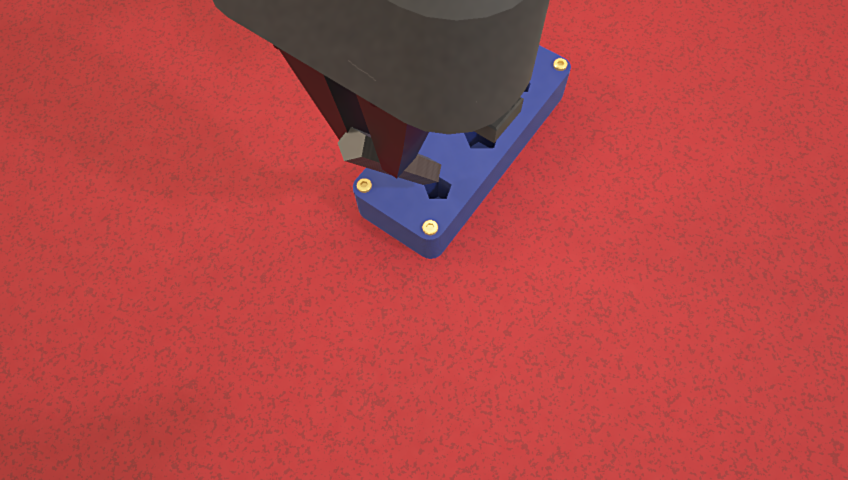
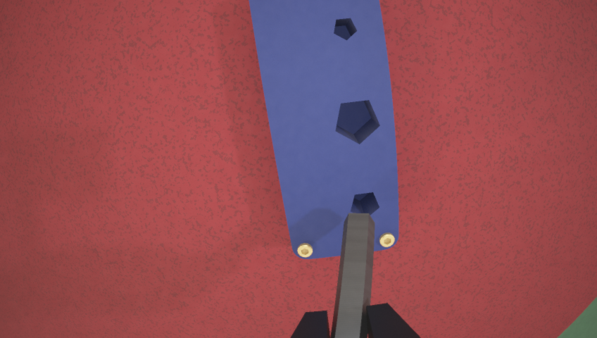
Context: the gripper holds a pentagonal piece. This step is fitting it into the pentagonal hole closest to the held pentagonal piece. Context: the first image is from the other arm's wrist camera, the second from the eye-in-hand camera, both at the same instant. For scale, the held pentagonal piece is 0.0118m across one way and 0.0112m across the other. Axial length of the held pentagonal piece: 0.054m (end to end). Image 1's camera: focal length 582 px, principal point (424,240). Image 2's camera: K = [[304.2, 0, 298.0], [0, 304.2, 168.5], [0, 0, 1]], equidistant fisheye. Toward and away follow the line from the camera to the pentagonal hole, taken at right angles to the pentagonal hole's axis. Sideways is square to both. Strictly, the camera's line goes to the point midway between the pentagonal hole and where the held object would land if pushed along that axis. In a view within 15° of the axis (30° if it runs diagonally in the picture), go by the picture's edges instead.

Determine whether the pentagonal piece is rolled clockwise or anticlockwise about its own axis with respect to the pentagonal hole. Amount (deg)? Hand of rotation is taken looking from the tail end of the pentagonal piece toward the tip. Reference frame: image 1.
0°
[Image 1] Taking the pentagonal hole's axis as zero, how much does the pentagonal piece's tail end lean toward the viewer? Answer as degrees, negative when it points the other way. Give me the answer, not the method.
20
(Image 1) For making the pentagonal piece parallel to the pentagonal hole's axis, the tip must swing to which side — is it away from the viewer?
No
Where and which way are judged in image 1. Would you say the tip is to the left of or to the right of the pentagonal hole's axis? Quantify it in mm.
3.3 mm left
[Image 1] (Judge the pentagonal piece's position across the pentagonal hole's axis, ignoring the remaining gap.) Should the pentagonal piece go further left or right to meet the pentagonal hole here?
right
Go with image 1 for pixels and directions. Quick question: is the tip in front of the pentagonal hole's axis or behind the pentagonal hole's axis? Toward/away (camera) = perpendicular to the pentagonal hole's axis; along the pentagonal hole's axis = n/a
Behind
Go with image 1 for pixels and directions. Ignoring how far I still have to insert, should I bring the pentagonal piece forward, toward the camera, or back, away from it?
I should bring it forward.
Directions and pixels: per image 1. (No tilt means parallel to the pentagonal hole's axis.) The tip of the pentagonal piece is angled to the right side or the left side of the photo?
It is angled to the right side.
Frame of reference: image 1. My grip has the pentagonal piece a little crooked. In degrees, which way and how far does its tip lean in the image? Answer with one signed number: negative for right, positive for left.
-28°
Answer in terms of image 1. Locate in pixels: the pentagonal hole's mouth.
(437,188)
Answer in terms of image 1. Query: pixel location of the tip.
(429,171)
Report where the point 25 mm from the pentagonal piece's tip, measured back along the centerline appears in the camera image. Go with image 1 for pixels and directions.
(397,160)
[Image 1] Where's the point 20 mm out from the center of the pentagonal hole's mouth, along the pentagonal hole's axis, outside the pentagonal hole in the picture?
(437,163)
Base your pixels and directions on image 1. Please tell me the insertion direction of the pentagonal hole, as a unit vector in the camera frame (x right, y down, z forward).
[0.03, 0.42, 0.91]
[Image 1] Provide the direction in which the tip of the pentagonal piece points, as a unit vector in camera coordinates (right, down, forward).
[0.50, 0.07, 0.87]
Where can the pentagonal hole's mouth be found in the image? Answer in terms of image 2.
(364,205)
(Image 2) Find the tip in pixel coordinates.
(359,220)
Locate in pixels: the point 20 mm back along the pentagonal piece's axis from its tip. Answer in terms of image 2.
(355,270)
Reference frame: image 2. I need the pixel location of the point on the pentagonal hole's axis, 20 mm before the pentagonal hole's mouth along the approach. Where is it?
(373,229)
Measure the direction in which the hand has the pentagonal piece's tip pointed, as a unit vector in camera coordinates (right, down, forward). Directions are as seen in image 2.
[0.16, -0.78, 0.61]
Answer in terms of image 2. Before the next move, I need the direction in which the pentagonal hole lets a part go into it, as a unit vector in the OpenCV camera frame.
[0.05, -0.31, 0.95]
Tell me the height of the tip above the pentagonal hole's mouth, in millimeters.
10.9
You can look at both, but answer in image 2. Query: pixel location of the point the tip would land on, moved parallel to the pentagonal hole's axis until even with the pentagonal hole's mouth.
(355,207)
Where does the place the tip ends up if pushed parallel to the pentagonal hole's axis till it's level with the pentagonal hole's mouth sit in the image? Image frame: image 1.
(430,185)
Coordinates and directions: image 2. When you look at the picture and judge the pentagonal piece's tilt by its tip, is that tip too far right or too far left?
The tip is too far right.
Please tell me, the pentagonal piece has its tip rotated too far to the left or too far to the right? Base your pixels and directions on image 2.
Too far to the right.
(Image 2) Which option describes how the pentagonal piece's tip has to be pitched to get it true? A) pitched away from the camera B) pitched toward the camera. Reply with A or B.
A
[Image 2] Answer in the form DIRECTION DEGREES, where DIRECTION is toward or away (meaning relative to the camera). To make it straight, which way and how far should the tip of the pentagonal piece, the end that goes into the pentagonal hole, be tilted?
away 30
